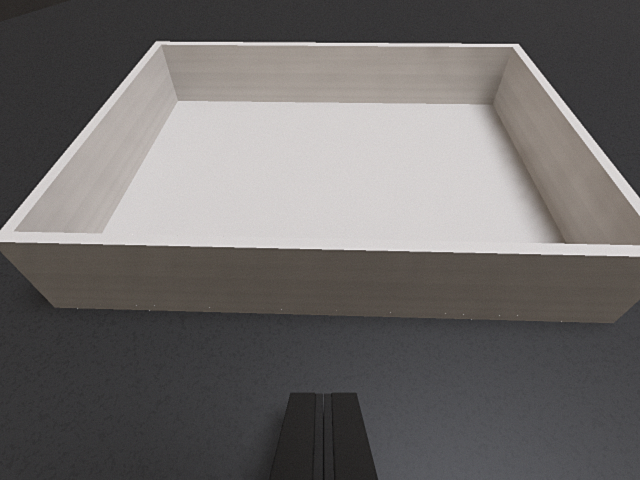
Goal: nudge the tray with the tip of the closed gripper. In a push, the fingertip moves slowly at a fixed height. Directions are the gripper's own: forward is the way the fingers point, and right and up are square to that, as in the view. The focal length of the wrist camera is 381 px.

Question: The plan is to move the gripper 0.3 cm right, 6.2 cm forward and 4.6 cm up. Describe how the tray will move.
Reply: It slides along with almost no turn.
